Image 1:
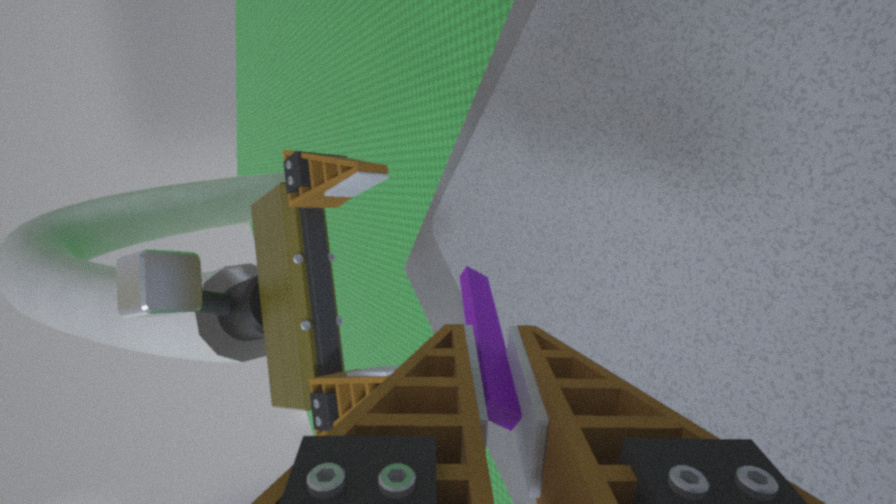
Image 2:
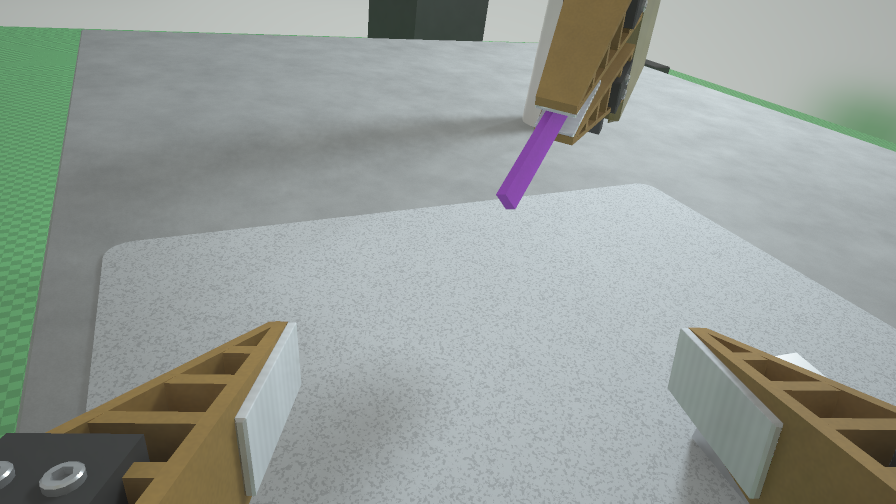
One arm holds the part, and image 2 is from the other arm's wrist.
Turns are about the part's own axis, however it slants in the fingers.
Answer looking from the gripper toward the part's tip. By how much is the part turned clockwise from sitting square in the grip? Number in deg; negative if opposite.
29
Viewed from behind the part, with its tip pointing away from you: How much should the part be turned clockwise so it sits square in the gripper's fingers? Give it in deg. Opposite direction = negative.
-29
